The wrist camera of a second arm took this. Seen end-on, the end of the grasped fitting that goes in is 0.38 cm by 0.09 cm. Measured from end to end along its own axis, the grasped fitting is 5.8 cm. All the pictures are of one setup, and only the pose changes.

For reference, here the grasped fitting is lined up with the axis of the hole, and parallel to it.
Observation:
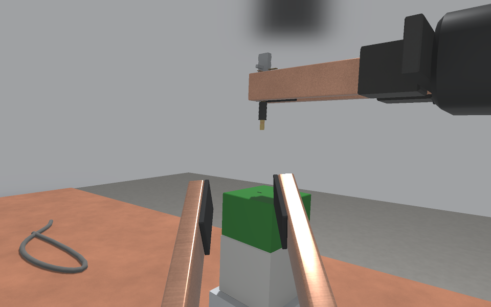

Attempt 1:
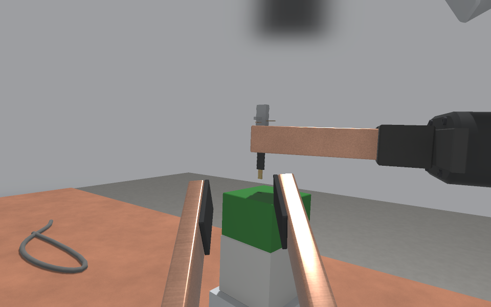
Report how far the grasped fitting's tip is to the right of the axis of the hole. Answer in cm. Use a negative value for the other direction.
0.00
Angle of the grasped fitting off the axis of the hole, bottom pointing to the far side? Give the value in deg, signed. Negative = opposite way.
0
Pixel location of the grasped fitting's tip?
[260, 178]
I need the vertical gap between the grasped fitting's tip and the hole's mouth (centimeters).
1.08 cm

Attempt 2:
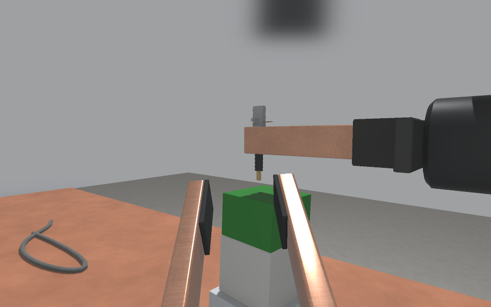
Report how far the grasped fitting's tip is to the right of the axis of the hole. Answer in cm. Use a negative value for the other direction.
-0.10
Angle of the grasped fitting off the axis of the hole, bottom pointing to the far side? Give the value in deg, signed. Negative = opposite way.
-1
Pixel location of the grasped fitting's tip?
[258, 180]
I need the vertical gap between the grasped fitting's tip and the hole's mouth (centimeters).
0.98 cm

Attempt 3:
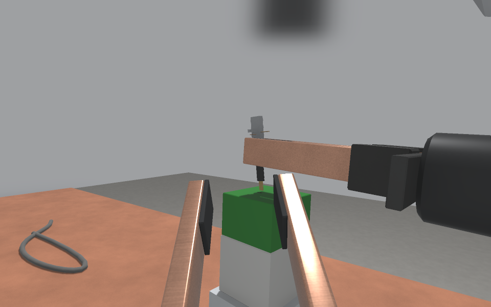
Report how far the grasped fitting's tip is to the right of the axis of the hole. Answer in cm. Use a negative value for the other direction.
0.14
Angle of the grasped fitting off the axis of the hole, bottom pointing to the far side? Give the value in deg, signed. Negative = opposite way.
-1
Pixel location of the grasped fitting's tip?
[261, 190]
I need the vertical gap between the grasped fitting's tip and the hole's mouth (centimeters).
0.20 cm

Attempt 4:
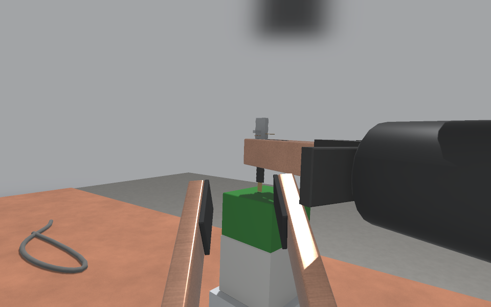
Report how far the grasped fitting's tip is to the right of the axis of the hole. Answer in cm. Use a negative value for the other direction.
0.00
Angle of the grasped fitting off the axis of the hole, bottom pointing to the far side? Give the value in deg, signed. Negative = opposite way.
0
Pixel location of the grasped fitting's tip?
[259, 191]
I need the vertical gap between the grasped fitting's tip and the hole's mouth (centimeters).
0.08 cm
